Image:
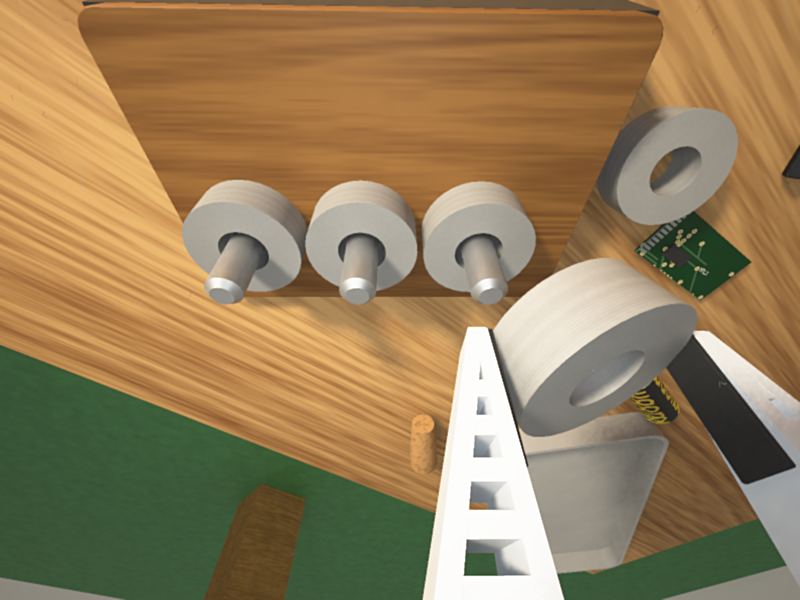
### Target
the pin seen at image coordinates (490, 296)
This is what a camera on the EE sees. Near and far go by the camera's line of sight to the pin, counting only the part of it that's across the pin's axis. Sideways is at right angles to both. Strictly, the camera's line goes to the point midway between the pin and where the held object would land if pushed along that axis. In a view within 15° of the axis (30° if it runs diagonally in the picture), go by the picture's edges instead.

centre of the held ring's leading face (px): (556, 329)
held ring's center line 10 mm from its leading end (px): (591, 364)
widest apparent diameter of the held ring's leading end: 179 px
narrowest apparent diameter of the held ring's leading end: 83 px
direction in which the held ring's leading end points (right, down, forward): [-0.33, -0.62, 0.71]
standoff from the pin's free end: 22.6 mm
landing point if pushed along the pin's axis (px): (528, 263)
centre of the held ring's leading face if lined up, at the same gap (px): (509, 362)
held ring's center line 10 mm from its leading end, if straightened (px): (574, 369)

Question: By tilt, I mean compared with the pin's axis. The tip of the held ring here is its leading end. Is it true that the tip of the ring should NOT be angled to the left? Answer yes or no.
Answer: yes

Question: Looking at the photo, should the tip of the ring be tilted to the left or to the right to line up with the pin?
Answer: To the right.

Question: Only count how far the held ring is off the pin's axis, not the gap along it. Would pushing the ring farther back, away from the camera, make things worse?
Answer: No

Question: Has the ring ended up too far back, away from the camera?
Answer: No
